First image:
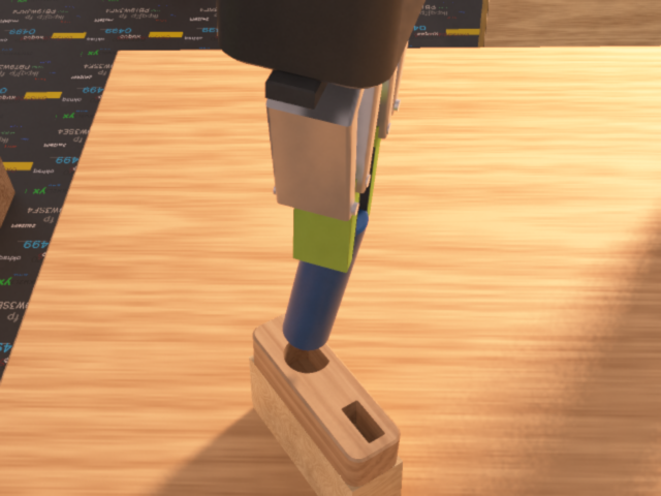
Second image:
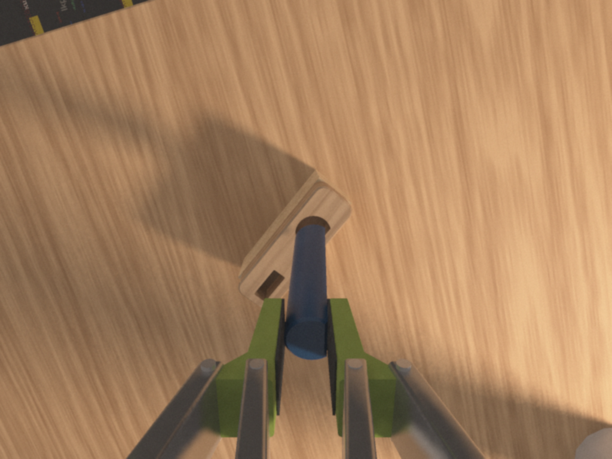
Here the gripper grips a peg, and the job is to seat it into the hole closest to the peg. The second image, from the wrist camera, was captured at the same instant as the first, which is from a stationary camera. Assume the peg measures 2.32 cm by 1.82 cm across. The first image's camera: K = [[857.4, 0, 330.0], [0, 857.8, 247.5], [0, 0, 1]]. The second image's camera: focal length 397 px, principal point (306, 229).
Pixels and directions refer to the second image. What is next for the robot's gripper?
Swing the peg's rear end 6° right and 10° towards the camera, pivoting on its tip. Twist it 39° clockwise, as seen from its rear end. Shift the peg 0.6 mm right and 0.8 mm away from the camera. Then push it straight in.
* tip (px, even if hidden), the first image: (305, 331)
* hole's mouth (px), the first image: (307, 354)
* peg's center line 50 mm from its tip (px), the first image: (324, 269)
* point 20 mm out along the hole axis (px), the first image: (307, 327)
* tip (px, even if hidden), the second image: (313, 240)
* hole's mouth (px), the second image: (313, 233)
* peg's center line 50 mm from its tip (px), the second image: (312, 287)
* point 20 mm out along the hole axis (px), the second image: (315, 242)
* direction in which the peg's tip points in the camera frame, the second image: [0.03, -0.44, 0.90]
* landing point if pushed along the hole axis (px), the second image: (312, 232)
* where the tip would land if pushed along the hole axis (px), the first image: (305, 354)
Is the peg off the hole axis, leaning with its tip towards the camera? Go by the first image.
no
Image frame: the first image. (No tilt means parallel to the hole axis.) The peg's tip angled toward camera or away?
away
